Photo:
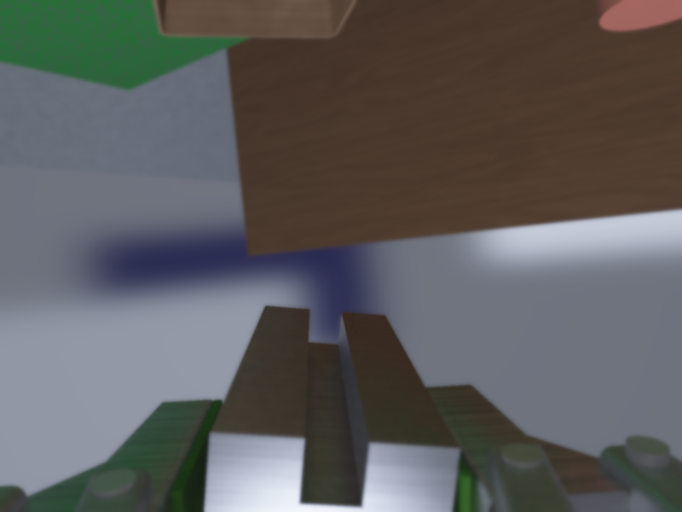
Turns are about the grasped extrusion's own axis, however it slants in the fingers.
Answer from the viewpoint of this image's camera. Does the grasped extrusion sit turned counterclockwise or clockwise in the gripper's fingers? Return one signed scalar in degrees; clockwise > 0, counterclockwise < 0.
7.4
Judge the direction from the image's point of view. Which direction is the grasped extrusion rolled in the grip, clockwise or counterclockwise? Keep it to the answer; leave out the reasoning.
Clockwise
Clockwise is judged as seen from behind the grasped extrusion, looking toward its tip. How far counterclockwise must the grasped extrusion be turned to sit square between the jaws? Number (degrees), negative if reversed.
7.4
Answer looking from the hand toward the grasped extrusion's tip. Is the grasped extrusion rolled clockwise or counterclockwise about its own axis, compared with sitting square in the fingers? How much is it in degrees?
7.4 degrees clockwise
